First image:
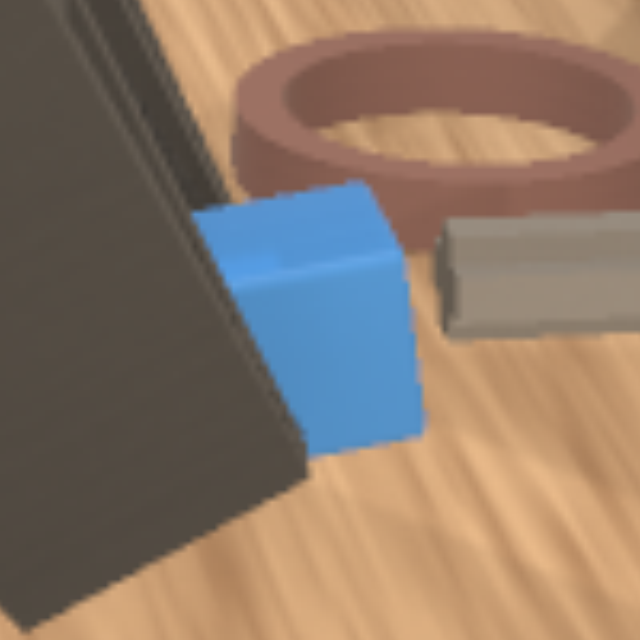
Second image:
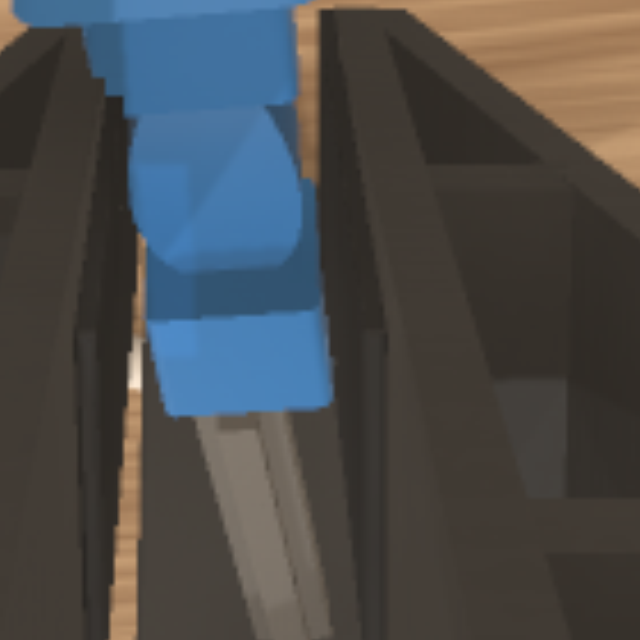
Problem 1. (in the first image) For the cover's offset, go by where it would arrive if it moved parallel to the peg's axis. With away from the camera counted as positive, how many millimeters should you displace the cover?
-2 mm

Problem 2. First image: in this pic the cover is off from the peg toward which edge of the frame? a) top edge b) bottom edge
b

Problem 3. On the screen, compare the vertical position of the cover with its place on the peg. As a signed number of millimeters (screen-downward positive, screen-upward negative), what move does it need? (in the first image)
-1 mm

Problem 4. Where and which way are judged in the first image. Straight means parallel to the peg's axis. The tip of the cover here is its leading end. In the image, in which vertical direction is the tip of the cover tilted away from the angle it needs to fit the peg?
Up

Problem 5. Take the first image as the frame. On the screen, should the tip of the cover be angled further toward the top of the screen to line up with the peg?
No

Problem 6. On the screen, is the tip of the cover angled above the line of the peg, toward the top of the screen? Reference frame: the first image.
Yes

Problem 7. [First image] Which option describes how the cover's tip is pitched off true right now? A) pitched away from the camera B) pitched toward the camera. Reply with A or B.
B

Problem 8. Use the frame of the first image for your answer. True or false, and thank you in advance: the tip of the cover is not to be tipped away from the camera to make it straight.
False
